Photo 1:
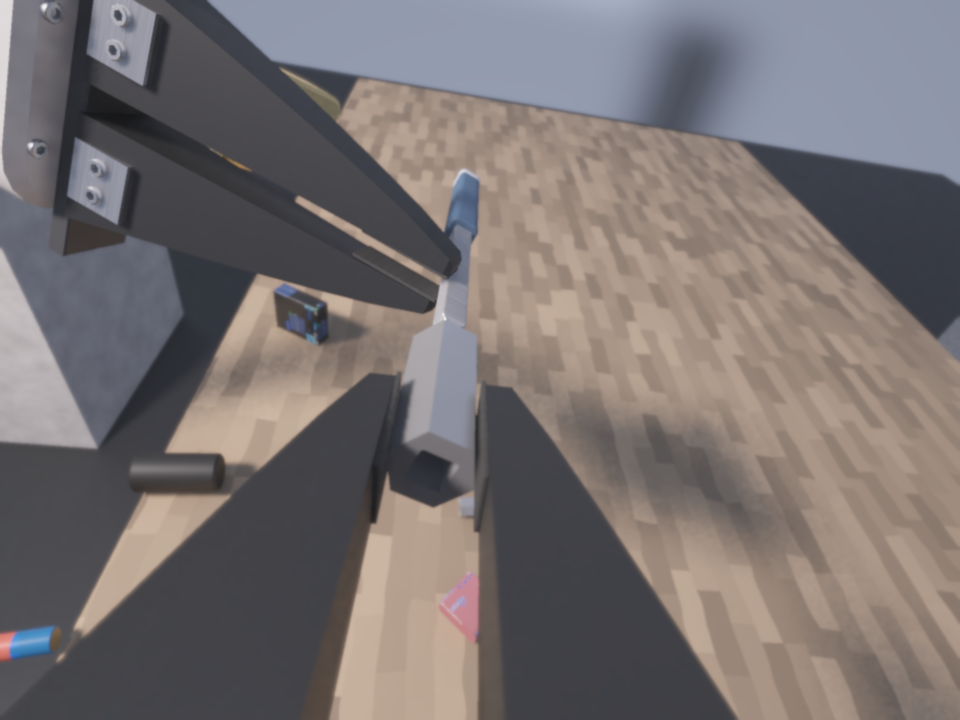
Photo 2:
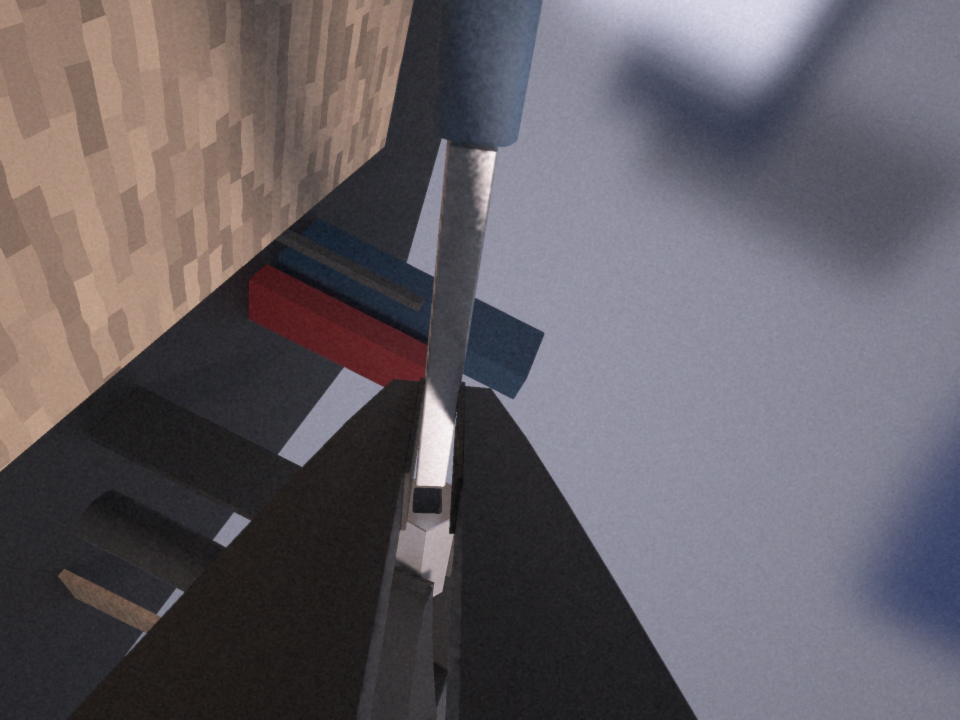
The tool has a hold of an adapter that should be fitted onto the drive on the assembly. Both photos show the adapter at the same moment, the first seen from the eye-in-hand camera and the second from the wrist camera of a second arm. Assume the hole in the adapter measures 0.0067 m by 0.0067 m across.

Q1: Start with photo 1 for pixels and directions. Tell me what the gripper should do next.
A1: It's lined up and straight, so push it straight on.
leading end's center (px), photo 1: (445, 351)
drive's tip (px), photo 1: (448, 331)
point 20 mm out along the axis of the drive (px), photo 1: (442, 375)
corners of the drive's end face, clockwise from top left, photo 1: (443, 317), (463, 327), (452, 344), (433, 335)
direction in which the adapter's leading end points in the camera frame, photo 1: [-0.01, -0.49, 0.87]
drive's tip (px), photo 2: (430, 476)
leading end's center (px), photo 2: (427, 500)
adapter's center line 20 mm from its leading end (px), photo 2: (422, 543)
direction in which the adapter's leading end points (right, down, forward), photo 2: [0.14, -0.73, -0.67]
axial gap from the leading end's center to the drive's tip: 9.5 mm
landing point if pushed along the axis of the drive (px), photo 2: (430, 476)
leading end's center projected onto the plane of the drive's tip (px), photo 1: (448, 331)
